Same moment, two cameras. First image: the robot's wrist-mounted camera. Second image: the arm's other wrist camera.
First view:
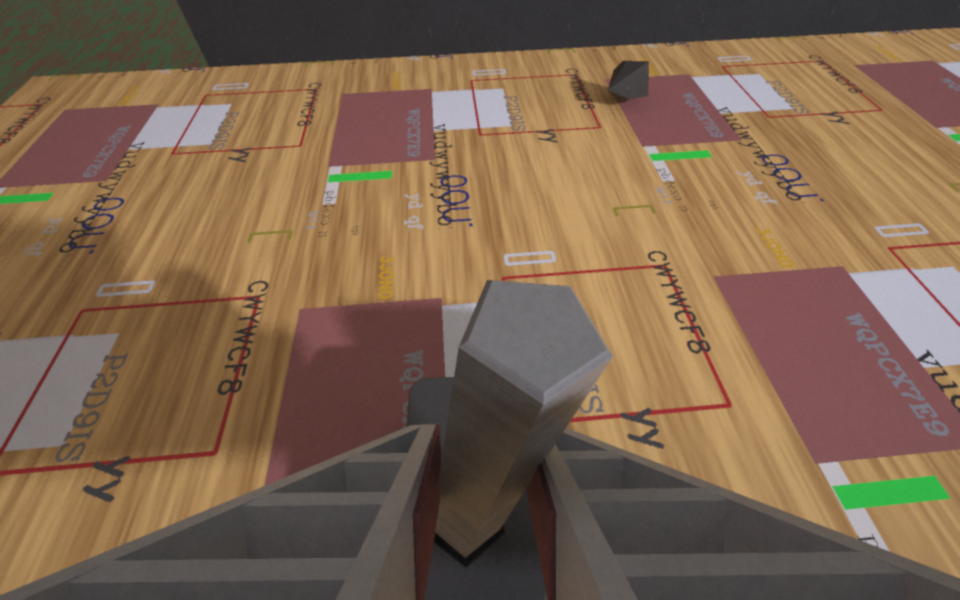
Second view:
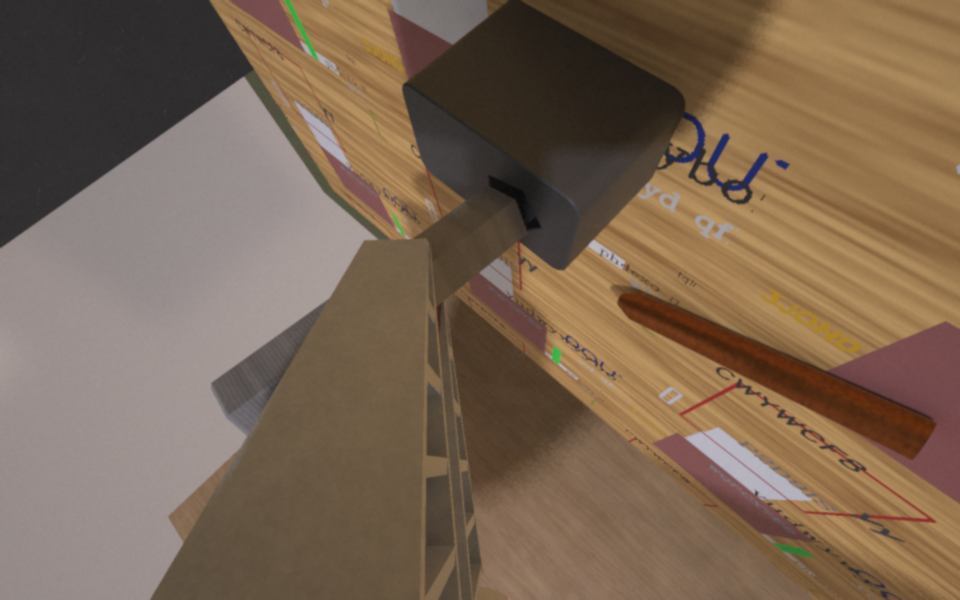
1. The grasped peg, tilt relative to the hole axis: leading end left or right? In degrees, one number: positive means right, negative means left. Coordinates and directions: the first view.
-8
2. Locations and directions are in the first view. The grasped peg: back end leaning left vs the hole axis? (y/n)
No
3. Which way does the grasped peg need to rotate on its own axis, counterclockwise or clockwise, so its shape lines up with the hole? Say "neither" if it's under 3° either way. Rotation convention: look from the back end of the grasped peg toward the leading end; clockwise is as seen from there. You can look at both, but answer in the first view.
neither
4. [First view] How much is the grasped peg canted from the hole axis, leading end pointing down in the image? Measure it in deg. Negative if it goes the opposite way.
3
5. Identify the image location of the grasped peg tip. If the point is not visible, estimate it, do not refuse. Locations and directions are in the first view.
(465,517)
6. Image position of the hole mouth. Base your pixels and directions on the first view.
(465,519)
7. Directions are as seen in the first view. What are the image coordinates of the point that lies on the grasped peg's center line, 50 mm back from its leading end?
(512,390)
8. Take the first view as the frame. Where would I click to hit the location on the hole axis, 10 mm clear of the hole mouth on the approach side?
(462,507)
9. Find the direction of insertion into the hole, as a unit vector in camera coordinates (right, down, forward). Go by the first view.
[0.01, 0.60, 0.80]
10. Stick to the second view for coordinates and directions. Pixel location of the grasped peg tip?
(506,212)
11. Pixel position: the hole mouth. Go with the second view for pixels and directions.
(512,206)
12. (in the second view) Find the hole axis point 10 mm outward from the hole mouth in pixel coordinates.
(479,237)
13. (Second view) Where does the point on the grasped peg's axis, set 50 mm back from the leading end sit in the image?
(297,371)
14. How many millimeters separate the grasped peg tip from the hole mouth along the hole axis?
2.0 mm
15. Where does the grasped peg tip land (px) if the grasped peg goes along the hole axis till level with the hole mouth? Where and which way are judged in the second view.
(512,206)
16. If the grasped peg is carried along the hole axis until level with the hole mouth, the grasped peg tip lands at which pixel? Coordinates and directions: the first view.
(465,519)
